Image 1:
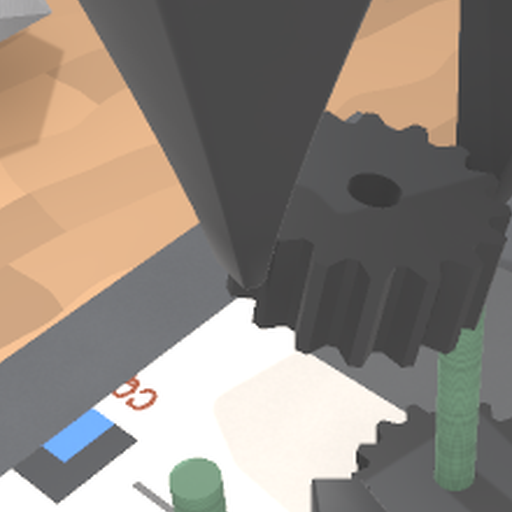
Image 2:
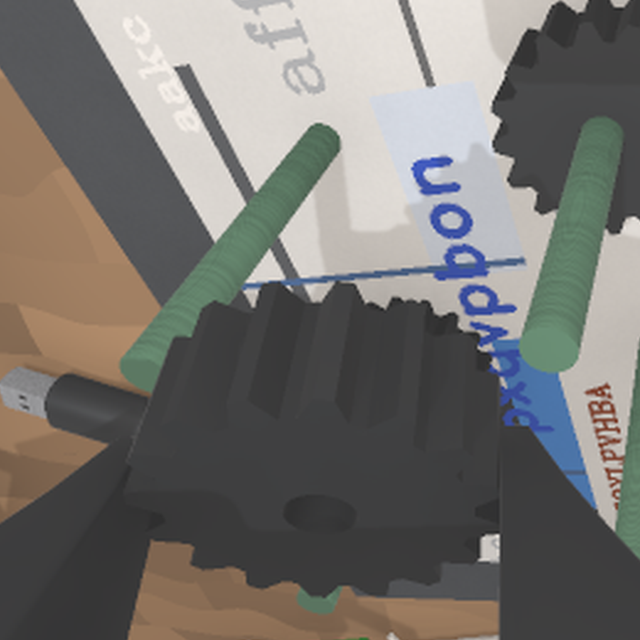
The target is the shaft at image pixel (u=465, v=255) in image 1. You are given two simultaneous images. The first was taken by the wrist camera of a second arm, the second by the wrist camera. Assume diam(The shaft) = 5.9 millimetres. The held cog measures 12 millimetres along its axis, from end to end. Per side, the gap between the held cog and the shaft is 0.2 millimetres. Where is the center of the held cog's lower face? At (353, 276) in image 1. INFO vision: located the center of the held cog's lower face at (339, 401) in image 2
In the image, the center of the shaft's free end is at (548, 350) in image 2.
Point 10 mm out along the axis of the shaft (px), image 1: (468, 192)
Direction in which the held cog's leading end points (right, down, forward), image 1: [-0.16, 0.71, 0.69]
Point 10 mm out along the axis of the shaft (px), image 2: (529, 426)
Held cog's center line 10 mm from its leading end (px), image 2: (324, 491)
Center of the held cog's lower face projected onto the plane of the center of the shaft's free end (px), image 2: (367, 344)
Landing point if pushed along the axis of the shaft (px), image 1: (354, 326)
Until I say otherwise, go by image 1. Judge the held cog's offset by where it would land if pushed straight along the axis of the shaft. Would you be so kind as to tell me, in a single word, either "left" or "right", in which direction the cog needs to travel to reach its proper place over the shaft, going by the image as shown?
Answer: right
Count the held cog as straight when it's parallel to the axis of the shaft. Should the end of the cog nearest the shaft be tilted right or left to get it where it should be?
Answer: right
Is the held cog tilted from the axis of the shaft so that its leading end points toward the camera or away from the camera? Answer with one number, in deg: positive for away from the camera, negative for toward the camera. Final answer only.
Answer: -3
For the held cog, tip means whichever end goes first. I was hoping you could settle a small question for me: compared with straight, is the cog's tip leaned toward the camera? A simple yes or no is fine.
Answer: Yes
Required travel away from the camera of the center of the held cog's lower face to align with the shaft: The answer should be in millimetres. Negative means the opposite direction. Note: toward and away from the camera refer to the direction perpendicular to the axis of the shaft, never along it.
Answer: 13.0
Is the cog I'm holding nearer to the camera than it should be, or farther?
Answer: It's nearer than it should be.
